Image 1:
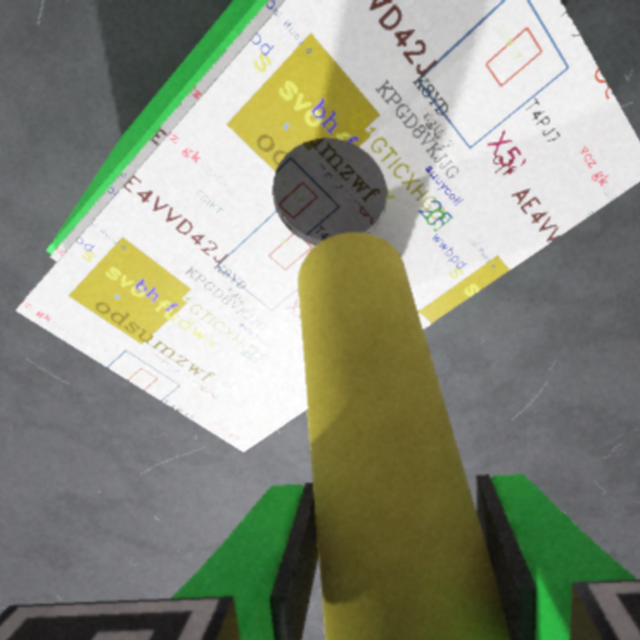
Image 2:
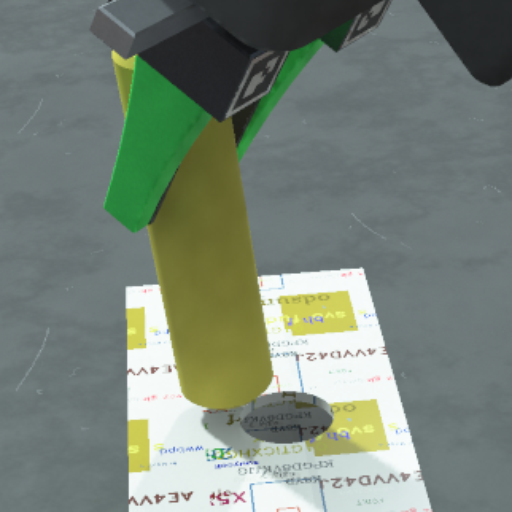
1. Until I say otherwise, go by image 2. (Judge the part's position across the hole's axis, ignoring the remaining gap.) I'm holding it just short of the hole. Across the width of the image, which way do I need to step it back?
To the right.
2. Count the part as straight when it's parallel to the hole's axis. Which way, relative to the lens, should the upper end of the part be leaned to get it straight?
Away from the lens
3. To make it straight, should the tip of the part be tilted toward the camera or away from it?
The tip should be tilted 5° toward the camera.
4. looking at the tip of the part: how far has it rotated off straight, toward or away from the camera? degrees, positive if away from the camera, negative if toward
+5°
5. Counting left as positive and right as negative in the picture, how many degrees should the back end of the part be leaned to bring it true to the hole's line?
-5°
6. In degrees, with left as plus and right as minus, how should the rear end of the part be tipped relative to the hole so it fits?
-5°
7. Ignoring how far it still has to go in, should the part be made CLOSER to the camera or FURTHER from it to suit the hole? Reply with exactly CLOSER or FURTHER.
CLOSER
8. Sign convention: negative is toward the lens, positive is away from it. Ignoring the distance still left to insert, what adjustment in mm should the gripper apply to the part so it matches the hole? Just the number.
-6.1
